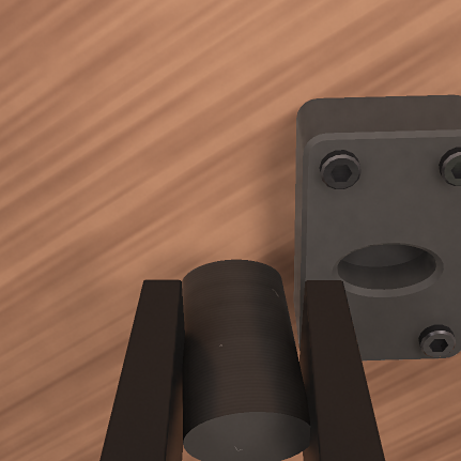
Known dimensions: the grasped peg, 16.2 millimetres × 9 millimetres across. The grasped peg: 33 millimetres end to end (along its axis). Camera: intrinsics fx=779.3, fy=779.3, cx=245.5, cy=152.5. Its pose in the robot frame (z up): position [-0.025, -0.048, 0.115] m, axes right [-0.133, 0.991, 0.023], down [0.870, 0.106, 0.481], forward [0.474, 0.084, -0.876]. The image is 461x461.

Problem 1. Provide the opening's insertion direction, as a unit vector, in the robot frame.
[0.00, 0.00, -1.00]

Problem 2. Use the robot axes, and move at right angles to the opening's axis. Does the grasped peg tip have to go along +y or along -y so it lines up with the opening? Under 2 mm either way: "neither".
+y

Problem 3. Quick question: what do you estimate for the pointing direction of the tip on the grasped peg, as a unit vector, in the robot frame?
[0.06, -0.05, -1.00]

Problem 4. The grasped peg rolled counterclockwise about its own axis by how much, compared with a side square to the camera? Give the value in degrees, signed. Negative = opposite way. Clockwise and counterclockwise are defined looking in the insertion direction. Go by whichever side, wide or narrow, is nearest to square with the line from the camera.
-4.9

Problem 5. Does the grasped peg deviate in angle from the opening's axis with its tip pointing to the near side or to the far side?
Far side

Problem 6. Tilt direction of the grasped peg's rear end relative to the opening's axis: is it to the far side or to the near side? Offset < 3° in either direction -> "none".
none

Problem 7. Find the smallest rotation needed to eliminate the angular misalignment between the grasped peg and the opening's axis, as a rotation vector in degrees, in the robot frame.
[3, 3, 0]

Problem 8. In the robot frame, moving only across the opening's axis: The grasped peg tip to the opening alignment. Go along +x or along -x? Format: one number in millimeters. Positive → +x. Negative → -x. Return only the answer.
-4
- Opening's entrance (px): (387,270)
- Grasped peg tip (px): (231,283)
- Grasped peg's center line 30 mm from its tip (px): (247,422)
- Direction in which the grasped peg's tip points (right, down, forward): [-0.08, -0.44, 0.90]
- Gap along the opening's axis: 2 mm
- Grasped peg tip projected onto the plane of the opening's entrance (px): (231,274)
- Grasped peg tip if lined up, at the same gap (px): (390,279)
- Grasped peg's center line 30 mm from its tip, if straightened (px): (233,431)
